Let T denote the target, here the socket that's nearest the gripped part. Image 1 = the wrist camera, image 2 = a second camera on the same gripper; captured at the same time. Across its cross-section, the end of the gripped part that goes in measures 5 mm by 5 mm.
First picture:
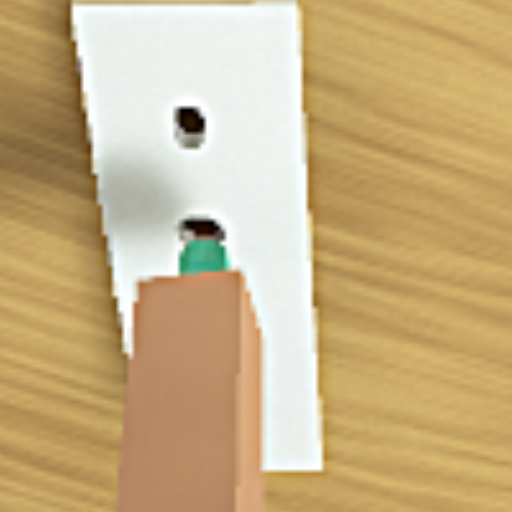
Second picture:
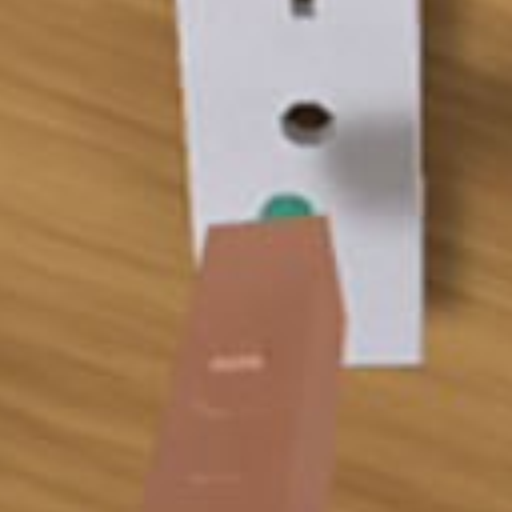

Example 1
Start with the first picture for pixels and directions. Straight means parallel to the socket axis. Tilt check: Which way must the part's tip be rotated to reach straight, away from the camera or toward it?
The tip must be rotated 3° away from the camera.
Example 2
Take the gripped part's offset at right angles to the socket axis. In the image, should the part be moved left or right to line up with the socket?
Left
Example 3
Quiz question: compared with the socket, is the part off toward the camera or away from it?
Toward it
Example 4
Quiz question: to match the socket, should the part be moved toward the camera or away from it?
Away from it
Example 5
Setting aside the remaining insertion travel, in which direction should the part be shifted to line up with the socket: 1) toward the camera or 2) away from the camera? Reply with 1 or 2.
2
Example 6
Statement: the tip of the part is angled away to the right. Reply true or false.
false
